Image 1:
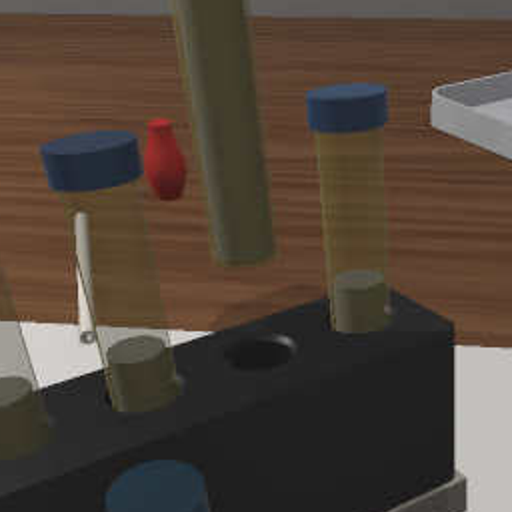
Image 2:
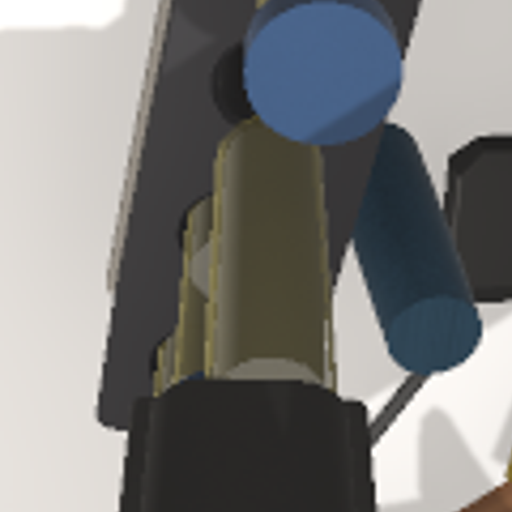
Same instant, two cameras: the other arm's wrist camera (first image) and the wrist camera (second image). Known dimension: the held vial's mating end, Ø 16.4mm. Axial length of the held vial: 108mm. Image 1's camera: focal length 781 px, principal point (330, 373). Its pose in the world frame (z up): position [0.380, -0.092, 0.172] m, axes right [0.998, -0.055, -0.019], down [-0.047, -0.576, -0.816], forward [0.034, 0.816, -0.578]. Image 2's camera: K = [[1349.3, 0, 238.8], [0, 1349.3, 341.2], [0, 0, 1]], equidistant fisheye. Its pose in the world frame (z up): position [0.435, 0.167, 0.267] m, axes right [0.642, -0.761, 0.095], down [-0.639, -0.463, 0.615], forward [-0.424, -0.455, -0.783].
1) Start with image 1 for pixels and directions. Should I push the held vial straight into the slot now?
Yes. It's lined up and straight, so guide it straight in.
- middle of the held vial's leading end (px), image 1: (246, 258)
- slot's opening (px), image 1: (259, 351)
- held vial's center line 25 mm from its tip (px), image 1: (232, 155)
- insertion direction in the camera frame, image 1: [0.08, 0.87, 0.50]
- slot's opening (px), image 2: (267, 86)
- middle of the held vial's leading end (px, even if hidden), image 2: (268, 159)
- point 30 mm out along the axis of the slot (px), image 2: (268, 171)
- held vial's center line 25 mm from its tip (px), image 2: (269, 246)
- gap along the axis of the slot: 2.6 cm
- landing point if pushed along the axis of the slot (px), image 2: (268, 87)
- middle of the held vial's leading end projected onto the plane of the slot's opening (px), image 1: (259, 352)
